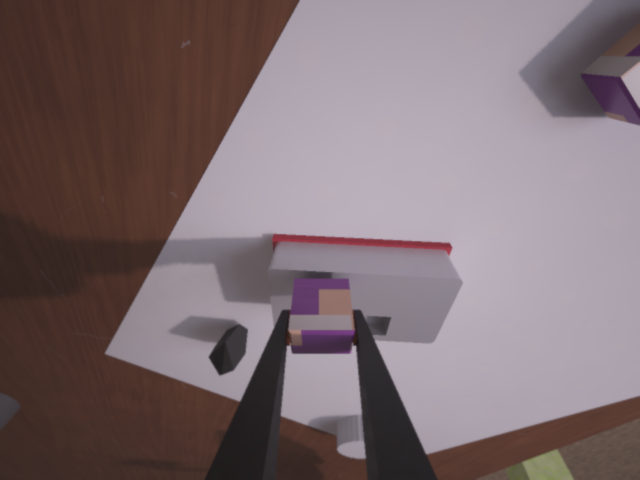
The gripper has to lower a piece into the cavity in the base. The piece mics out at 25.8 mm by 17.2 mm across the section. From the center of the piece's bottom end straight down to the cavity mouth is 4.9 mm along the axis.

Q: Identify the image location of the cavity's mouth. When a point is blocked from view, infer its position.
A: [365, 325]
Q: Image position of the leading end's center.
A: [321, 289]
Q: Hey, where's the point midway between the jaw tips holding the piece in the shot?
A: [321, 312]
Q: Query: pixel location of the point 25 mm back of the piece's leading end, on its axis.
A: [321, 334]
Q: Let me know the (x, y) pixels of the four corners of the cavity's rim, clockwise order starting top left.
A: [344, 314], [391, 317], [385, 335], [342, 333]
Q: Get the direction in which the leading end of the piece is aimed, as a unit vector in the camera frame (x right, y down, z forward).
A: [0.00, -0.60, 0.80]
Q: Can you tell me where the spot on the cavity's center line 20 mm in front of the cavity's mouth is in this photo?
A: [369, 358]
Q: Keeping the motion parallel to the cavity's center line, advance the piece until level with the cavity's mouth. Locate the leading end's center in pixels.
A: [322, 281]
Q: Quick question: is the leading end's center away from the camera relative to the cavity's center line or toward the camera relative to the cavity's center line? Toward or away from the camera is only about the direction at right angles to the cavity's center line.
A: Toward
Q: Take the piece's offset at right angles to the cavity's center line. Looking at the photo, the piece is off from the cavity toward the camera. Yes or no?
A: Yes
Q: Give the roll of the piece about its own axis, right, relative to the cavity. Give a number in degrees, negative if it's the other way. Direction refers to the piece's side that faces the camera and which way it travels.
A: -1.9
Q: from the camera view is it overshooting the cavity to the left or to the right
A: to the left
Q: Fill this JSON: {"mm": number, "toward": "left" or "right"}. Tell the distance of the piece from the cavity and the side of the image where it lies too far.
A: {"mm": 23.0, "toward": "left"}
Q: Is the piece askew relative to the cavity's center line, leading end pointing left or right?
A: Left
